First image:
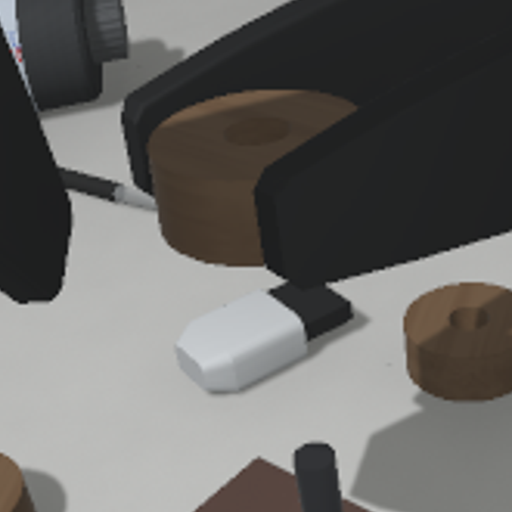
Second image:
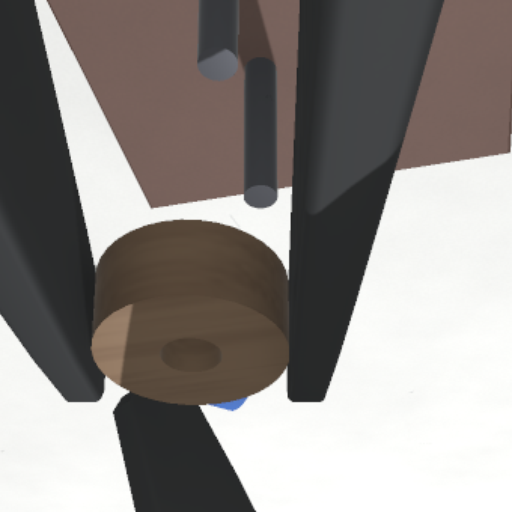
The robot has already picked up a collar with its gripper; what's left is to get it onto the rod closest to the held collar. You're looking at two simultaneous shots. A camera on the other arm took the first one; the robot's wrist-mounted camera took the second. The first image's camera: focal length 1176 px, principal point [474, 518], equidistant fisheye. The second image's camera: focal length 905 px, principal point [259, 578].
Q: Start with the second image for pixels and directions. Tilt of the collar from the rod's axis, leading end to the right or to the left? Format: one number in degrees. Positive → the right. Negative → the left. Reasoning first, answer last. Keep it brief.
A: Leading end at [192, 284]
10 mm back along its center line: [191, 340]
If it were straight, that would be at [191, 342]
The difference has a component of 0.3 px to the right
At about 6.7 px/mm, that's 0.3 / 6.7 = 0.0 mm
Its back end leans asin(0.0 / 10) = 0° that way
So: 0
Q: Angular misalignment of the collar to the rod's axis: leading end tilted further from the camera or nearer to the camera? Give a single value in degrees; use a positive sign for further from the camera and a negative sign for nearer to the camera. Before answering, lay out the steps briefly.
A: Leading end at [192, 284]
10 mm back along its center line: [191, 340]
If it were straight, that would be at [191, 342]
The difference has a component of 1.4 px nearer to the camera
At about 3.55 px/mm, that's 1.4 / 3.55 = 0.4 mm
Its back end leans asin(0.4 / 10) = 2° that way, so its leading end points further from the camera
So: 2
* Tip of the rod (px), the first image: [313, 455]
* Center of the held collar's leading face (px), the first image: [265, 213]
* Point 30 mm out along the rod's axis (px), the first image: [289, 297]
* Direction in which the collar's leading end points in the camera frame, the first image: [0.00, 0.73, 0.68]
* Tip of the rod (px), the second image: [217, 64]
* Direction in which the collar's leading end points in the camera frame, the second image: [-0.01, -0.95, 0.32]
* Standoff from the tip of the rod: 42.3 mm
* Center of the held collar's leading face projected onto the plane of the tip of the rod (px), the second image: [198, 63]
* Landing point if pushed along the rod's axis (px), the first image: [302, 445]
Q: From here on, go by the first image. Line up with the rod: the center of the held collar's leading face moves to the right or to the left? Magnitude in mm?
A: Right, 1.5 mm
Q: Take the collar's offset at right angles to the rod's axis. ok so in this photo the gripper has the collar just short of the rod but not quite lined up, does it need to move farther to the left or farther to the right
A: farther to the right
